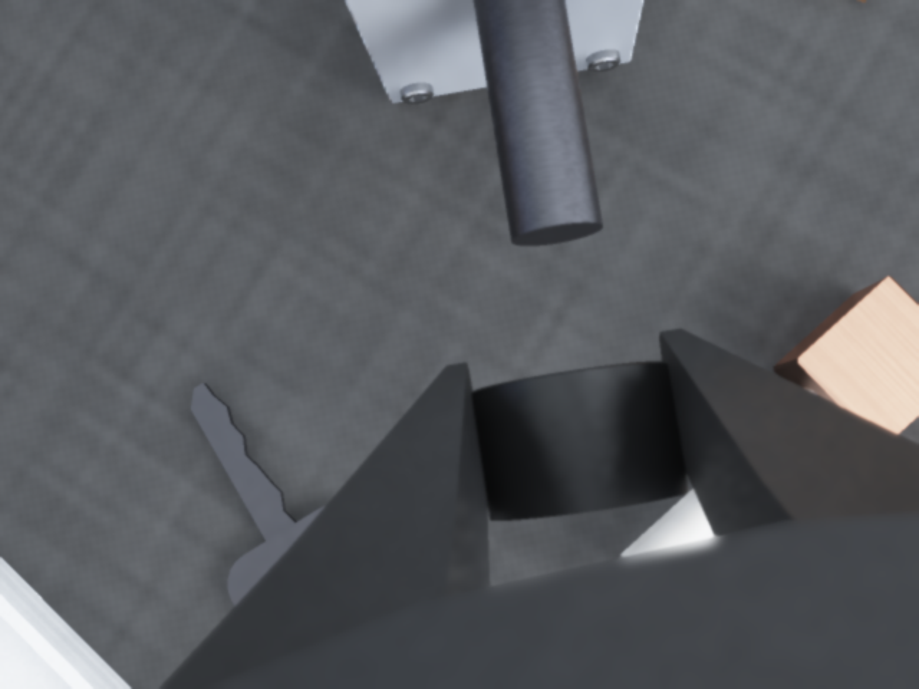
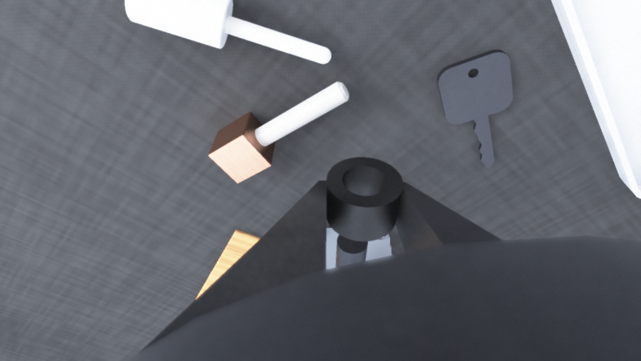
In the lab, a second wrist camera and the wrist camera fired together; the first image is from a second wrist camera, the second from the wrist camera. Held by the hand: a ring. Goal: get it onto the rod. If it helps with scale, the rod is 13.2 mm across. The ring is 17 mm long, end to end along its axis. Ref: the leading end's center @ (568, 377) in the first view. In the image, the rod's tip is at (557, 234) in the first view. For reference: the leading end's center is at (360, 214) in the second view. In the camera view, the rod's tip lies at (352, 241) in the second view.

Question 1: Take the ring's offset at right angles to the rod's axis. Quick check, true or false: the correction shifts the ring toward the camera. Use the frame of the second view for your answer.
False
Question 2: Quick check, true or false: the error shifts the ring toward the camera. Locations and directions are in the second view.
True
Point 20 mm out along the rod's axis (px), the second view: (355, 208)
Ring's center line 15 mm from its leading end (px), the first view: (585, 488)
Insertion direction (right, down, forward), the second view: [-0.01, 0.75, 0.66]
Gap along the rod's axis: 20.5 mm
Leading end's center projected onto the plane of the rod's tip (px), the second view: (357, 248)
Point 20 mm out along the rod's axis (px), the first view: (579, 373)
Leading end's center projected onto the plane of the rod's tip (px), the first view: (544, 230)
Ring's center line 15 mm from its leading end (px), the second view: (364, 185)
